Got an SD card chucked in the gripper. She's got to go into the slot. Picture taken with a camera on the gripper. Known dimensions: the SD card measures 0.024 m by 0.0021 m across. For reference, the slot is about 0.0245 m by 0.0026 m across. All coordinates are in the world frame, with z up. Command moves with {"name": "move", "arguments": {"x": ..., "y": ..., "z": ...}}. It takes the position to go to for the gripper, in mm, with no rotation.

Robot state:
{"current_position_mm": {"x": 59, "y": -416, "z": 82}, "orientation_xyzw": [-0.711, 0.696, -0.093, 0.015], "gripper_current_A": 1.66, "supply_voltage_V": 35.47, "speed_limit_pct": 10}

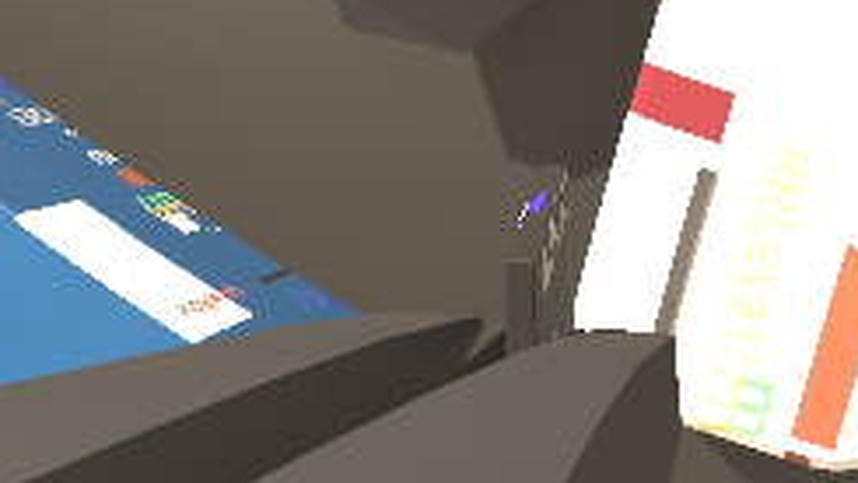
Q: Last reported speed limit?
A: 10%
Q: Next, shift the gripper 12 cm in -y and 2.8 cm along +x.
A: {"name": "move", "arguments": {"x": 87, "y": -536, "z": 82}}
